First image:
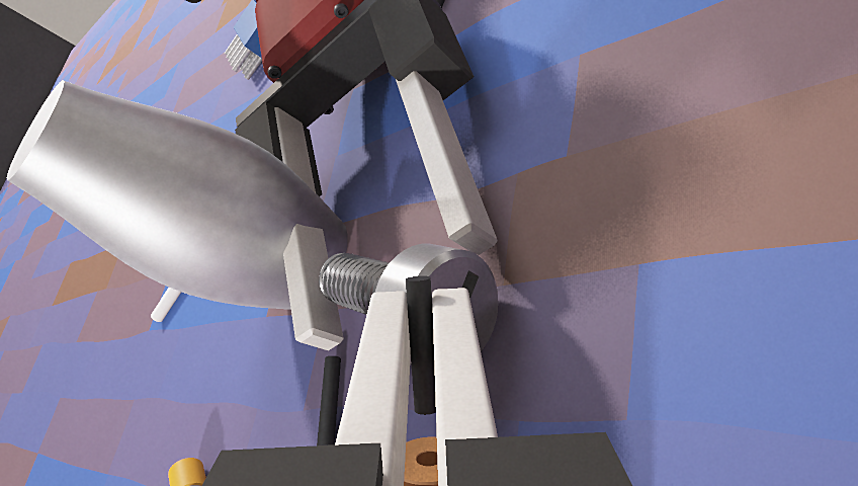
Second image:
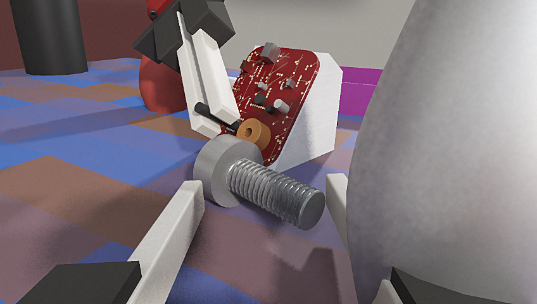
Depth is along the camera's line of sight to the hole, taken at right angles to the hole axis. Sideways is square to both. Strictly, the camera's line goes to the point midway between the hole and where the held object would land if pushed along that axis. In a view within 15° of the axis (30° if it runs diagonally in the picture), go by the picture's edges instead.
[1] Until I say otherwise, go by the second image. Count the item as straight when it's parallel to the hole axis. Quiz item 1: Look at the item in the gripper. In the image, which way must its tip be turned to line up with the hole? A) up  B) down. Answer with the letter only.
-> B

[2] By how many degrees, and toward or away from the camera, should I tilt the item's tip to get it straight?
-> 5.0 degrees, toward the camera.
